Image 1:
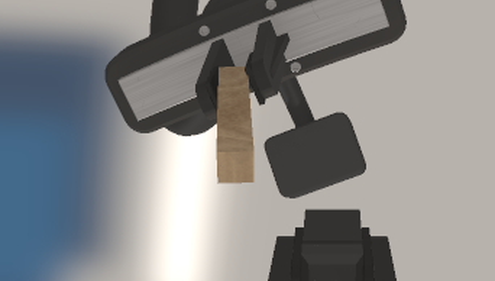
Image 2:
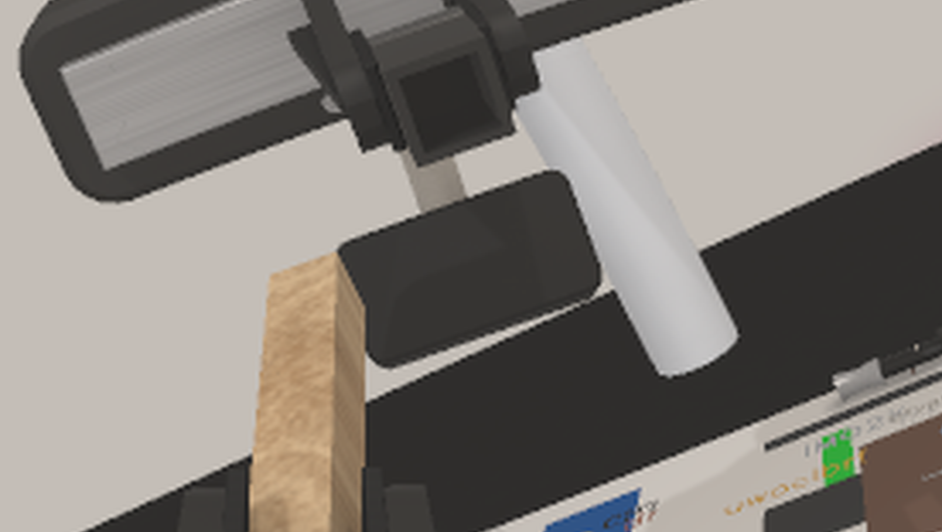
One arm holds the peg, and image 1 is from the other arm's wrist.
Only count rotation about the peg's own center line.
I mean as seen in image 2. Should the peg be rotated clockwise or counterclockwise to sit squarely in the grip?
Clockwise

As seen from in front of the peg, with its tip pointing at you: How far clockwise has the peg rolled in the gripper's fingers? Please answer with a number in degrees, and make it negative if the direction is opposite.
23

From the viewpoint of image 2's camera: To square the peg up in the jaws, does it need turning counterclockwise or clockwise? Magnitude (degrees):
Clockwise, 23°

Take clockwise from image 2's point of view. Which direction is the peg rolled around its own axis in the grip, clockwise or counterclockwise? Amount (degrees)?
Counterclockwise, 23°
